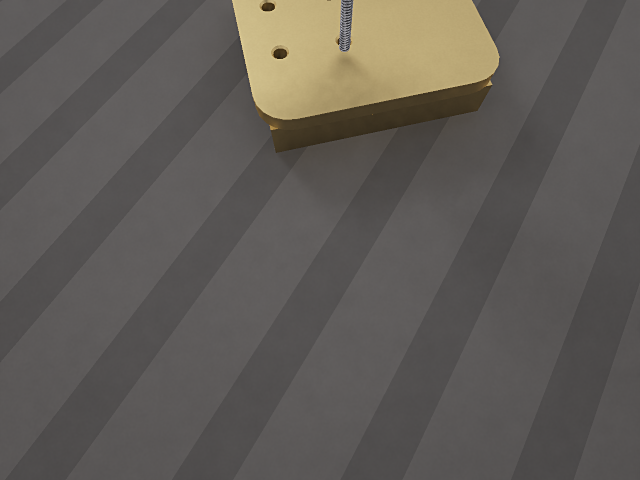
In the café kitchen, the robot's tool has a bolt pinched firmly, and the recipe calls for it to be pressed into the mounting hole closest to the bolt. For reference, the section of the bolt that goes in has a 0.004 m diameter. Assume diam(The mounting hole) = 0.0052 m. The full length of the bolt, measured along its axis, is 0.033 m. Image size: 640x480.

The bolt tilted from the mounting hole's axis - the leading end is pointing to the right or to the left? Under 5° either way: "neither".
neither
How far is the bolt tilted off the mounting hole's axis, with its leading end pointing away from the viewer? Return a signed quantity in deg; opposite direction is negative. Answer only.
0
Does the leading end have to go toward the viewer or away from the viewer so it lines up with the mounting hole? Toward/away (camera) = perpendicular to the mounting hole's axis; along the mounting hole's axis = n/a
away
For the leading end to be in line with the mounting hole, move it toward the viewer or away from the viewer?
away
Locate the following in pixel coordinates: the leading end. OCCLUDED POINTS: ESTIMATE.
(344, 48)
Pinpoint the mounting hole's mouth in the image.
(344, 39)
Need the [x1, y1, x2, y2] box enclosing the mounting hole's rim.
[337, 34, 351, 45]
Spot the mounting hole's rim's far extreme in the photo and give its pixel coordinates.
(344, 34)
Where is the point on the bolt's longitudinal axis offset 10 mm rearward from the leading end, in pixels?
(345, 23)
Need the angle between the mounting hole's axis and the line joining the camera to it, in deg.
48
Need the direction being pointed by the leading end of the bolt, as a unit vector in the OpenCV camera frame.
[0.01, 0.34, 0.94]
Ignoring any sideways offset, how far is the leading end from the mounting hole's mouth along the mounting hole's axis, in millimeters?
2 mm
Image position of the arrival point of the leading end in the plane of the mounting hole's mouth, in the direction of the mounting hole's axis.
(344, 53)
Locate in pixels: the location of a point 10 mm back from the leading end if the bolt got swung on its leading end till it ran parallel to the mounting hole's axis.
(345, 23)
